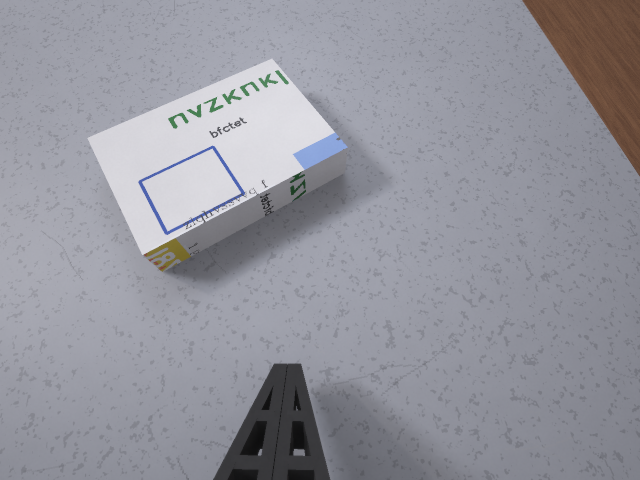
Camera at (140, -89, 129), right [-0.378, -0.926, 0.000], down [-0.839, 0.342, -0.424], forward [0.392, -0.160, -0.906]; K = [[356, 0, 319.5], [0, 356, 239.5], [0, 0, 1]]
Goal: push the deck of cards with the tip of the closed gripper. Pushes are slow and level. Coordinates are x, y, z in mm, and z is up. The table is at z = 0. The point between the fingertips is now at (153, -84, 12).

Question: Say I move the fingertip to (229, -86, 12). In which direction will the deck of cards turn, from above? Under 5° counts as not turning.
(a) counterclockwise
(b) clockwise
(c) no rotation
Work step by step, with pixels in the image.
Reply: The push goes from (287, 370) to (227, 179).
In the image, it goes mostly up.
The center of mass is at (221, 156). Projected to the push's height, it's at (219, 151).
The push's line passes through the center of mass.
Pushing up, through the center of mass, slides it with almost no turn.
Answer: c
